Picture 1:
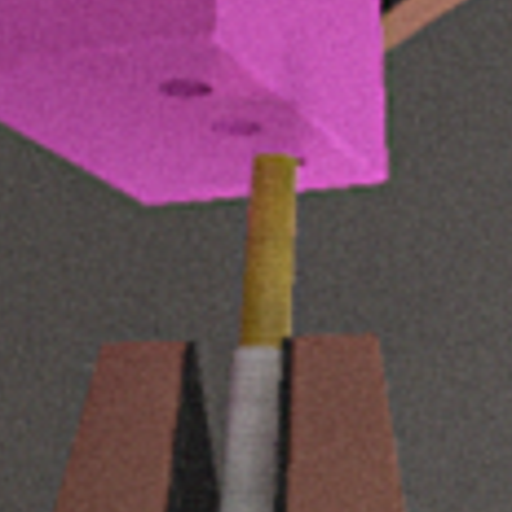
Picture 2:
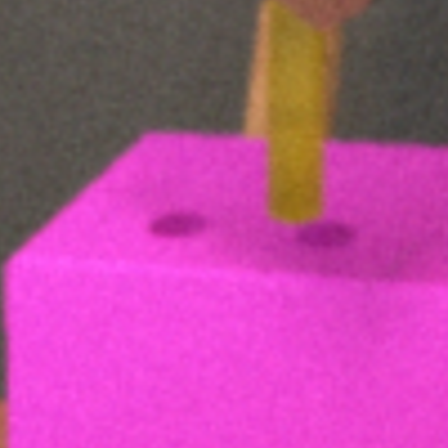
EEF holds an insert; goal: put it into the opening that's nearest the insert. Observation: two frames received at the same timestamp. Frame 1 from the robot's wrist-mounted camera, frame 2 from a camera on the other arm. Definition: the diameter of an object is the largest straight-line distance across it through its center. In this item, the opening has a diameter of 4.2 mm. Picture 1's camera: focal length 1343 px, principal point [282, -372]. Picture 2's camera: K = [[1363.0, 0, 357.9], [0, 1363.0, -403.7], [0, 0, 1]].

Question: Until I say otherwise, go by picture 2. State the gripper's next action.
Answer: Move the insert 2.0 mm right and 2.4 mm away from the camera. Then guide it straight in.
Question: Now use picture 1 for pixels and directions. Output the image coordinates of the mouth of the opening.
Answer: [236, 128]
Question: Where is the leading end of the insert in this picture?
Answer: [274, 159]
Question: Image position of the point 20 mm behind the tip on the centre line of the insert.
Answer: [258, 447]
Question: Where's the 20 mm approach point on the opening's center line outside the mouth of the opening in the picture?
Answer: [228, 409]
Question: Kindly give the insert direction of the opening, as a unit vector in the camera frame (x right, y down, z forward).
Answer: [0.01, -0.79, 0.61]
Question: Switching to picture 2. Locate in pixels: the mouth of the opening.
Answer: [326, 234]
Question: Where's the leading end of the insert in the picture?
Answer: [295, 213]
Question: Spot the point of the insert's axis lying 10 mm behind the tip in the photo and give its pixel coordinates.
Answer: [296, 51]
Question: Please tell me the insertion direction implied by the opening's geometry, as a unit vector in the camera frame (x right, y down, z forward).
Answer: [0.02, 1.00, -0.06]
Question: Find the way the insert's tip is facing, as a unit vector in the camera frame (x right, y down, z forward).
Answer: [-0.01, 1.00, -0.09]
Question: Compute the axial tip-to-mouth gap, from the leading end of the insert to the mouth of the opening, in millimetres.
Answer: 2.4 mm
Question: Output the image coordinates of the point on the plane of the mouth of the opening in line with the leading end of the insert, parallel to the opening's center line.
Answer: [295, 251]
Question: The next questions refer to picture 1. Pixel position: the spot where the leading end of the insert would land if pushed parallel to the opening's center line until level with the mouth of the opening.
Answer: [275, 129]
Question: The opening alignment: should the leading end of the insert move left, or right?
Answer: Left
